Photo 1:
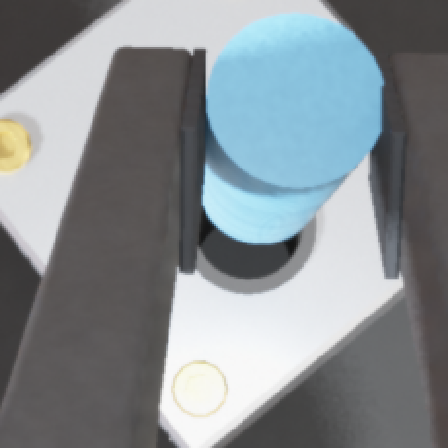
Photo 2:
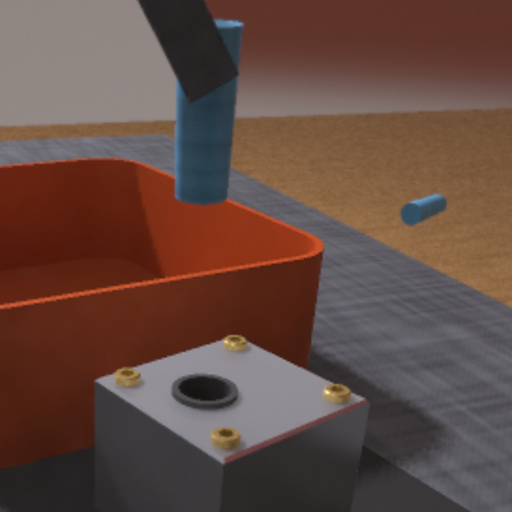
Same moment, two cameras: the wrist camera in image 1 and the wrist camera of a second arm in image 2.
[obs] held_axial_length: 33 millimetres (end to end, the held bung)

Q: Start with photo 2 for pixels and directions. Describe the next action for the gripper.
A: Tilt the held bung's rear end 3° away from the viewer, pivoting on its leading end. Move the held bung 4 mm to the right. Then slide it straight in.
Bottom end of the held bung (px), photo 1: [260, 182]
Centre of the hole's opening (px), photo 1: [248, 224]
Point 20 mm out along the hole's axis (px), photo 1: [252, 192]
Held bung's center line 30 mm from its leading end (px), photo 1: [292, 108]
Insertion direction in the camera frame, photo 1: [0.00, 0.23, 0.97]
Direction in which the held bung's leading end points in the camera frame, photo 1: [-0.05, 0.22, 0.98]
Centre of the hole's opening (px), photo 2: [204, 388]
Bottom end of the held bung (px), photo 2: [201, 196]
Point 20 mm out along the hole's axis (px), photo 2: [210, 307]
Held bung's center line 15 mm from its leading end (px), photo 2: [205, 121]
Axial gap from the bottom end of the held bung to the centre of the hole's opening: 44 mm
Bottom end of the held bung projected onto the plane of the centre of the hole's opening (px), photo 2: [189, 388]
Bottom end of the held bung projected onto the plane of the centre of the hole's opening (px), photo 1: [250, 256]
